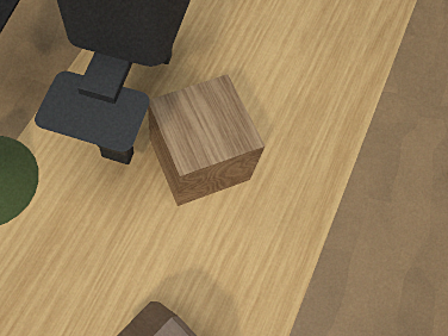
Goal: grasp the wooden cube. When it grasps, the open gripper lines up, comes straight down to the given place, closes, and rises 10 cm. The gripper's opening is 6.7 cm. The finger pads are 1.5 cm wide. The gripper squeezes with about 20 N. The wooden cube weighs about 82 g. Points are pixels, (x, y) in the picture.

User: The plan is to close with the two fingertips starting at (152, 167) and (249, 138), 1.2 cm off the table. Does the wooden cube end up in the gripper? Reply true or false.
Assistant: true
